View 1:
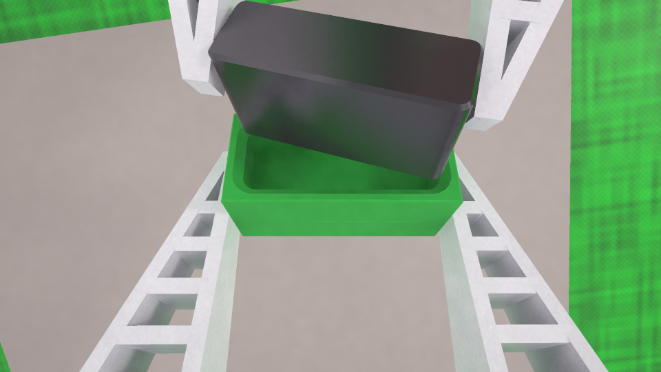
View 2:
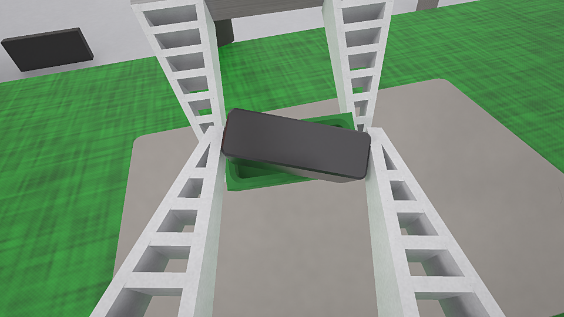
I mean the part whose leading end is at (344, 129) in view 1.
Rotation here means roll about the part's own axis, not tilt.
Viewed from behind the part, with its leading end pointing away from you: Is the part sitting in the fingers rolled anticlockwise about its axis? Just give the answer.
no
